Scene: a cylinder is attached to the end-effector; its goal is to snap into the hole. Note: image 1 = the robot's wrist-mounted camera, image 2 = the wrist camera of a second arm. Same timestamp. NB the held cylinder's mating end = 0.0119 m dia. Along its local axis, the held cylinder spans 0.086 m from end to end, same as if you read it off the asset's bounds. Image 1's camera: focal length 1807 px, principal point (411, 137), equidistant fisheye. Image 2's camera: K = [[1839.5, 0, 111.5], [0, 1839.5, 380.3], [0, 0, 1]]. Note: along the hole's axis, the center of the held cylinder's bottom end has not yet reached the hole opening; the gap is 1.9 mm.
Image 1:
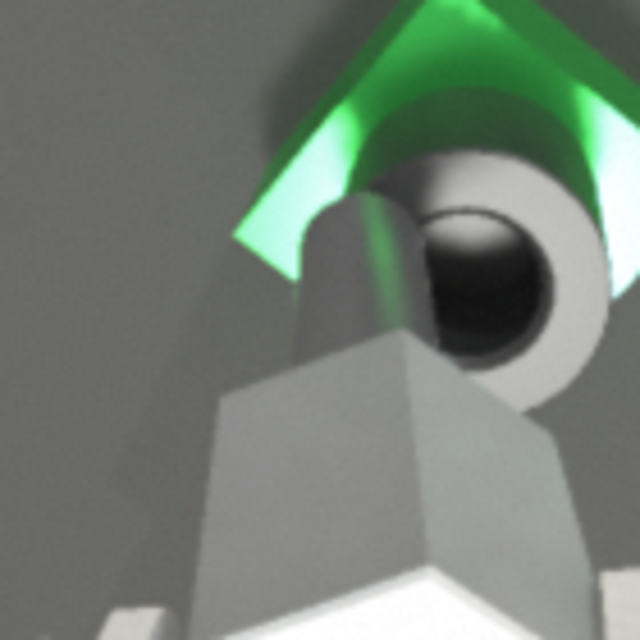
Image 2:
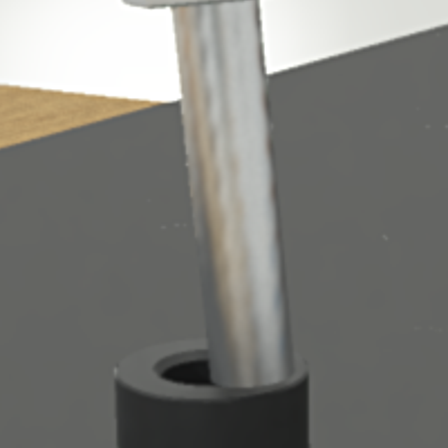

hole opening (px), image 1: (466, 291)
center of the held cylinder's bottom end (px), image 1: (360, 252)
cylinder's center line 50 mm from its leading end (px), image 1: (373, 484)
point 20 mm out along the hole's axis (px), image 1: (461, 372)
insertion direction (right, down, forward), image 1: [0.05, -0.27, 0.96]
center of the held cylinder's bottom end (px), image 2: (253, 374)
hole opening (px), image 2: (211, 367)
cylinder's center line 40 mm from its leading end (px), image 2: (223, 90)
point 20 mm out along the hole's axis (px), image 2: (208, 233)
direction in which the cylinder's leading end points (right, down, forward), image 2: [0.12, 0.95, 0.28]
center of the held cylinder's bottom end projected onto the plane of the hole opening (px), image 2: (253, 387)
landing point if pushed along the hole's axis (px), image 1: (361, 246)
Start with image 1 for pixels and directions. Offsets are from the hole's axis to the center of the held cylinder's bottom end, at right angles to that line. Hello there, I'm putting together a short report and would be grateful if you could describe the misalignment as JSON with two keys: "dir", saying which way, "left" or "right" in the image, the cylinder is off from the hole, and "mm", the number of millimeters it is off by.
{"dir": "left", "mm": 10.6}
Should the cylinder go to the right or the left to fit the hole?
It should go to the right.
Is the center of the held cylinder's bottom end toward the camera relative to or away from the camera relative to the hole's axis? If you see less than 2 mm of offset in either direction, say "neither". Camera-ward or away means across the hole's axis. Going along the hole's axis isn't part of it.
toward
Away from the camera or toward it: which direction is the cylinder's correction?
Away from the camera.
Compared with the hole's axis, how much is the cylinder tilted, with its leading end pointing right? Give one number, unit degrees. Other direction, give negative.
-5
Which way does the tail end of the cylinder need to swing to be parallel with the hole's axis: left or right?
left
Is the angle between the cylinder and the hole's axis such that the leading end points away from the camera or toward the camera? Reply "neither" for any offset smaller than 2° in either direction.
neither
